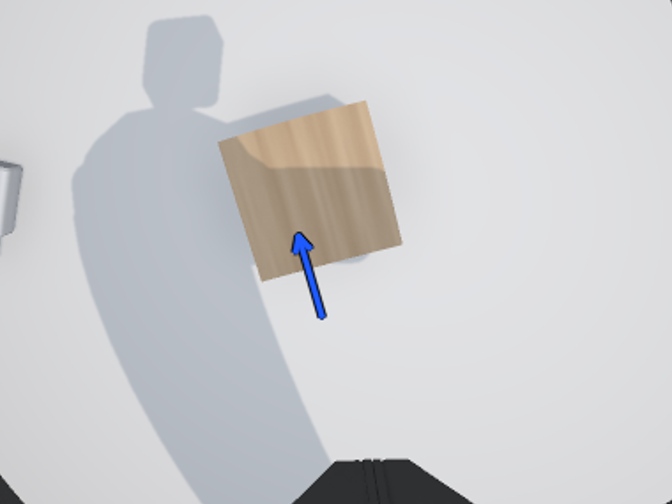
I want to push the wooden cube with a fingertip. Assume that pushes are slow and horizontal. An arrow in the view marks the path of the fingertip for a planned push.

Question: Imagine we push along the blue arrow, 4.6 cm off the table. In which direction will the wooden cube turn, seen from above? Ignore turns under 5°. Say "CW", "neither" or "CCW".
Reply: CW
